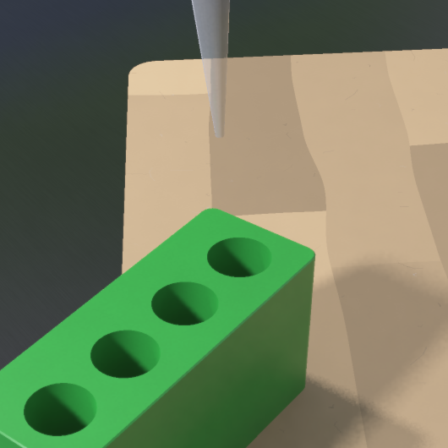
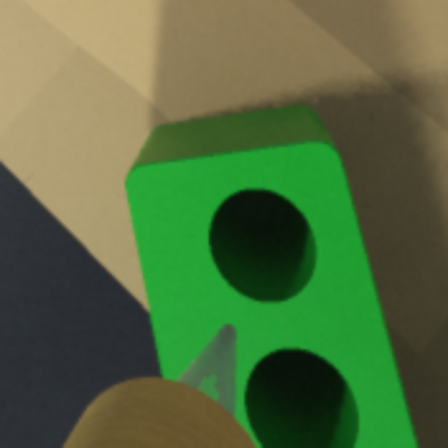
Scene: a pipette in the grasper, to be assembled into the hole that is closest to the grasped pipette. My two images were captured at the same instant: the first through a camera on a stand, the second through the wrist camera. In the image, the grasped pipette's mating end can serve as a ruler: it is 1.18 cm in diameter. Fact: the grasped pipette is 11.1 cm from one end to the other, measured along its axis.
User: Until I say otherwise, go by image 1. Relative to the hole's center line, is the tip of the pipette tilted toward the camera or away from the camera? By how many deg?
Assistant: 4° toward
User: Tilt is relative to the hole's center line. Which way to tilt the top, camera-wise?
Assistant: Toward the camera.
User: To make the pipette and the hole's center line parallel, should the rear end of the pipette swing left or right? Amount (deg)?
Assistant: 4° right
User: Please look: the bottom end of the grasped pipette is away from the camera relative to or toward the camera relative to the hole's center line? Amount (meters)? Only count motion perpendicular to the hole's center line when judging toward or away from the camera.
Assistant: 0.0021 m away
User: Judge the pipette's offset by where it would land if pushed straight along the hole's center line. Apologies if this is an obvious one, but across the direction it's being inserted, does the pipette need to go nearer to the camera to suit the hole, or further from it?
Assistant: nearer
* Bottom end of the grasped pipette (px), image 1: (219, 135)
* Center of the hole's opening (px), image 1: (239, 256)
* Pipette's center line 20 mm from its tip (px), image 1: (215, 67)
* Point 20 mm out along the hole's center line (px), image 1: (240, 201)
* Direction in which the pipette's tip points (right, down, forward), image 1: [0.13, 0.80, 0.58]
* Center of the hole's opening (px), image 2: (262, 244)
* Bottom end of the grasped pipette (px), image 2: (228, 332)
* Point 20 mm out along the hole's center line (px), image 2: (264, 275)
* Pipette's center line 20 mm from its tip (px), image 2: (210, 382)
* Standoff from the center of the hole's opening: 0.0402 m
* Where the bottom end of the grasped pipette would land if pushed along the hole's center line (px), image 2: (230, 259)
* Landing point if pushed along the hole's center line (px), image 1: (218, 252)
